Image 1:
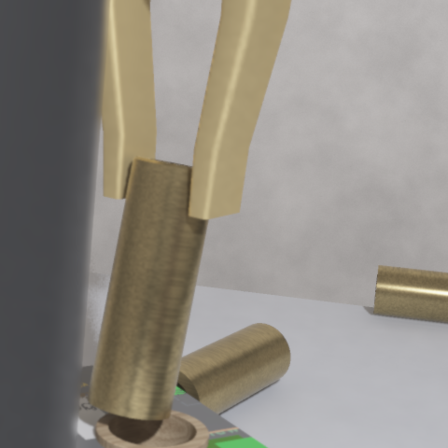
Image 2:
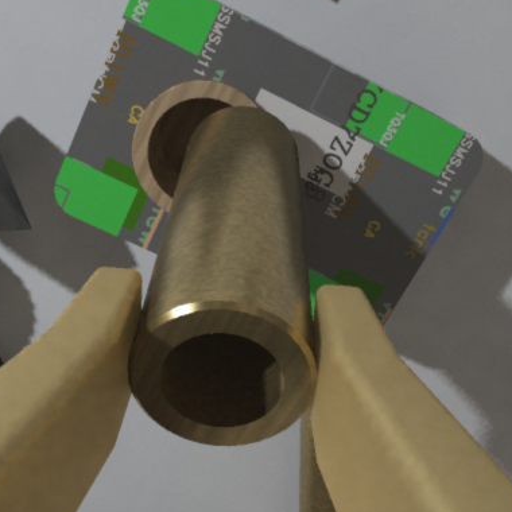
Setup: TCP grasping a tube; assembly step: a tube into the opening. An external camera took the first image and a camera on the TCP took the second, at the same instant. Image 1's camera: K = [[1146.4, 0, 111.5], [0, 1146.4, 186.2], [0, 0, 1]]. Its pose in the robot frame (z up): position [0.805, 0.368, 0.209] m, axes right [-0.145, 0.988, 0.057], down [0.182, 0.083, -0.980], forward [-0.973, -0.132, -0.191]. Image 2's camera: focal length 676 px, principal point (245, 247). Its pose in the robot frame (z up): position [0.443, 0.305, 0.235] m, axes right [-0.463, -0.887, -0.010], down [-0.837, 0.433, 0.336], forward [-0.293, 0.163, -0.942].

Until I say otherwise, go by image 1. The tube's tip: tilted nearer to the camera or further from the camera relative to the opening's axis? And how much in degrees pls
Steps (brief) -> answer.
If it were straight, the tube would be seen about 68° from end-on
It's seen about 77° from end-on
Its back end leans 77 - 68 = 9° further from the camera, so its tip points nearer to the camera
=> Nearer, 9°

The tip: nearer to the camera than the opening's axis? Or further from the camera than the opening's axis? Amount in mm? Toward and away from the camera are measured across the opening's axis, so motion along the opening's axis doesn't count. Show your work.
Image 1: tip at (128, 406), opening at (152, 428)
Image 2: tip at (242, 160), opening at (203, 154)
Let g be the gap along the axis, d the offset away from image 1's camera, and s the offset to the right in image 1
s ≈ -9.1 mm
In image 1 it looks 7.1 mm out along the axis: 0.92 g + 0.39 d = 7.1
In image 2 it looks 10.7 mm across the axis (right is positive): 0.79 d - 0.61 s = 10.7
Solving: g = 5.0 mm, d = 6.5 mm
=> Further, 6.5 mm

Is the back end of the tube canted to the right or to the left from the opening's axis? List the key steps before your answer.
Tip at (128, 406)
50 mm back along its center line: (154, 273)
If it were straight, that would be at (137, 275)
The difference has a component of 17.3 px to the right
At about 2.76 px/mm, that's 17.3 / 2.76 = 6.3 mm
Its back end leans asin(6.3 / 50) = 7° that way, so its tip points to the left
=> Right

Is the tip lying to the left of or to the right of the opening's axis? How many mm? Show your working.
Tip at (128, 406), opening at (152, 428)
Gap along the axis ≈ 5.0 mm
Pushed straight in, it lands at (127, 419)
Its miss has a component of 24.9 px to the left
Scale that way ≈ 2.74 px/mm
Offset = 24.9 / 2.74 = 9.1 mm
=> Left, 9.1 mm
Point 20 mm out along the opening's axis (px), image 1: (155, 376)
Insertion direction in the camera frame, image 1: [-0.06, 0.98, 0.19]
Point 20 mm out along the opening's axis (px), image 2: (198, 170)
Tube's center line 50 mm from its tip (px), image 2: (233, 252)
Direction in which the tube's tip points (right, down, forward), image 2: [0.03, -0.51, 0.86]
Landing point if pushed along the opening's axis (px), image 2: (242, 156)
